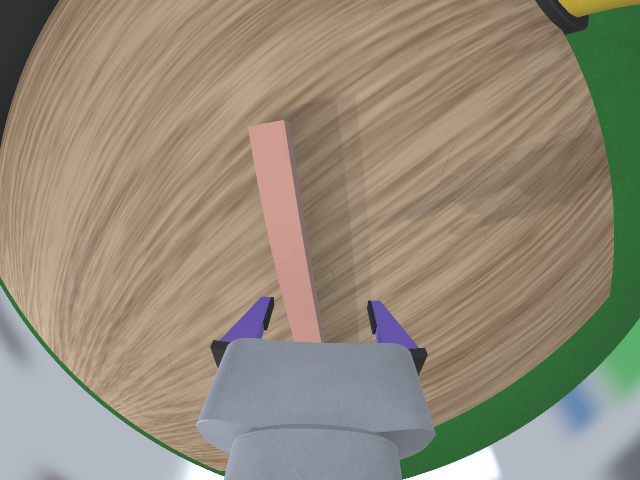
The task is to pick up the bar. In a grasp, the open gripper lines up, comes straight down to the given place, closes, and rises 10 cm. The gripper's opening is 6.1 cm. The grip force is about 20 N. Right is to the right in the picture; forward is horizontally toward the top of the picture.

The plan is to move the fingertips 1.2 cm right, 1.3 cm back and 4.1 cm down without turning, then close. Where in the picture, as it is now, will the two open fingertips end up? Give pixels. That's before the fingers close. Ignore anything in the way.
(298, 284) and (373, 286)

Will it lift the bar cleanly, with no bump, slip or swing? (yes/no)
no
